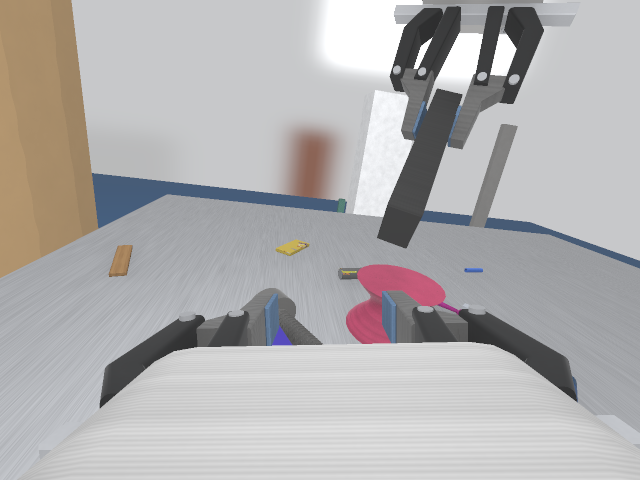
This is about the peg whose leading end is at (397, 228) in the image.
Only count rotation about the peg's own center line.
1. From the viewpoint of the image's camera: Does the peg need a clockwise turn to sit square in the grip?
no
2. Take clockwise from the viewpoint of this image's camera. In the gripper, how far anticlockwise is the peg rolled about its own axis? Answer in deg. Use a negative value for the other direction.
-10.2
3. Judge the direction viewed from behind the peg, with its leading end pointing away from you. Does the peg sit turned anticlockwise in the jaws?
yes
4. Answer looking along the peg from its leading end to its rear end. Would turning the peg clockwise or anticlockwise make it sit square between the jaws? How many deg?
anticlockwise, 10.2 deg
